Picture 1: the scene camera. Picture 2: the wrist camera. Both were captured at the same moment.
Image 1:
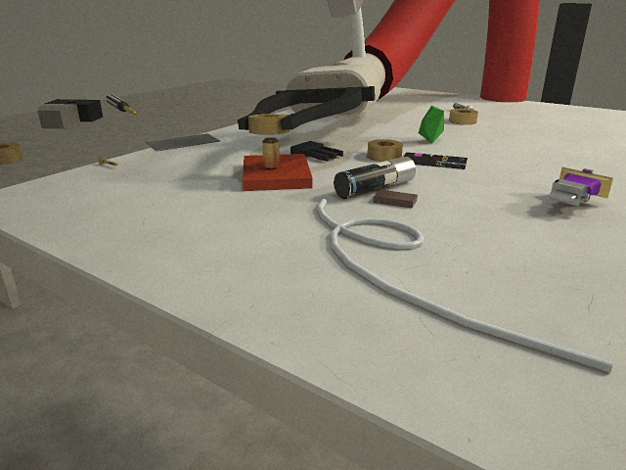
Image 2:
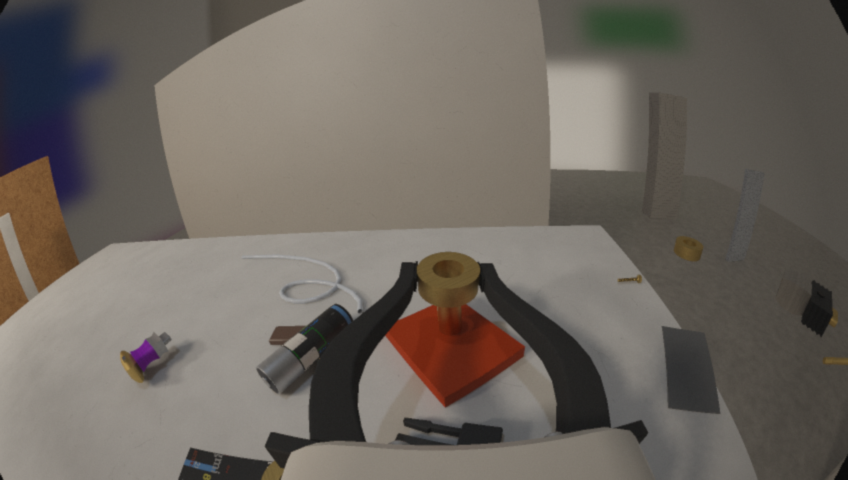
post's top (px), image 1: (270, 138)
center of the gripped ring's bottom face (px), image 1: (269, 131)
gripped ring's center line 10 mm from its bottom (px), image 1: (269, 119)
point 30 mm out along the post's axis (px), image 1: (269, 102)
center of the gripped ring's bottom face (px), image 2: (448, 287)
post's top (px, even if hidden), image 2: (448, 296)
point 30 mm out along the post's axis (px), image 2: (444, 249)
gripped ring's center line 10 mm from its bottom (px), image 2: (448, 272)
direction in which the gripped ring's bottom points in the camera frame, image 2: [0.05, 0.86, 0.51]
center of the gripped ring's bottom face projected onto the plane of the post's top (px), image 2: (448, 296)
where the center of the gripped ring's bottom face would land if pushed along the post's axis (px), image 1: (269, 139)
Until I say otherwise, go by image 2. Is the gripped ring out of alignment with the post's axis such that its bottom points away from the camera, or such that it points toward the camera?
away
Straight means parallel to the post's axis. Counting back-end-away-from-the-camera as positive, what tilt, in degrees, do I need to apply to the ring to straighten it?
6 degrees
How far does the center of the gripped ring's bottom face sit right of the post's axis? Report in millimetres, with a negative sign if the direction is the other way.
0
